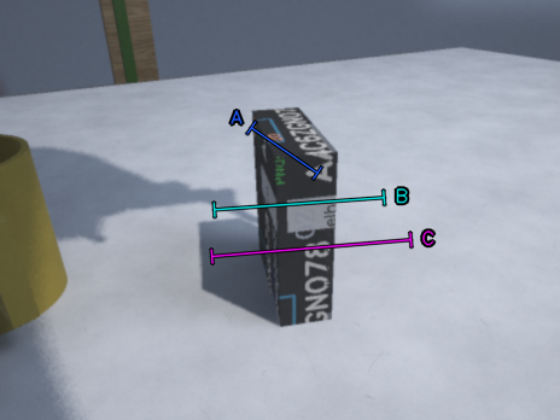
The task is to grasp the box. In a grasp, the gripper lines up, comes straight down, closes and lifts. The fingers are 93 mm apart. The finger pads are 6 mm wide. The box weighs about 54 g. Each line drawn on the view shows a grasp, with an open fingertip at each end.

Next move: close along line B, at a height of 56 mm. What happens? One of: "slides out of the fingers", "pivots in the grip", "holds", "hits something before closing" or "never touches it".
holds
